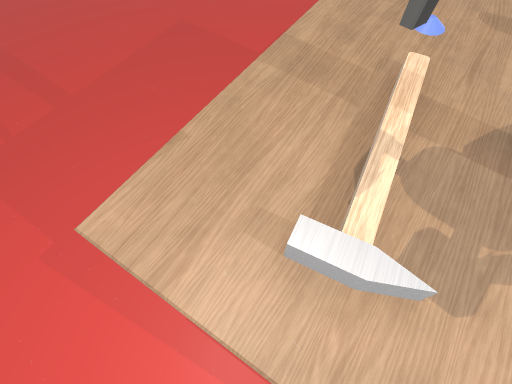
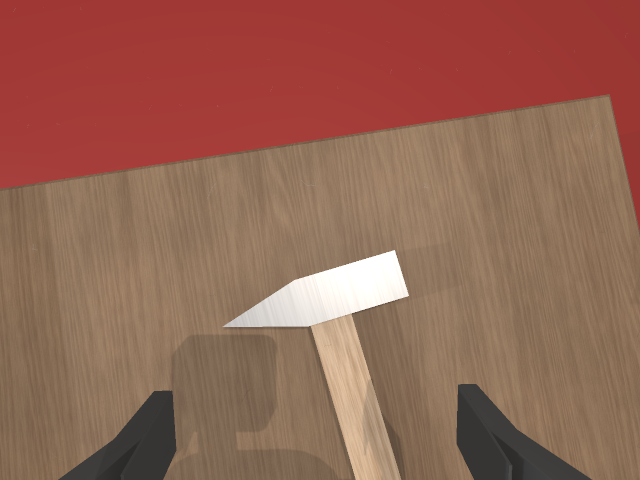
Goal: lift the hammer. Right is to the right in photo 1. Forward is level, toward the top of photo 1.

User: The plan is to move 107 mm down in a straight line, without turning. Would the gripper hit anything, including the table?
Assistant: No.
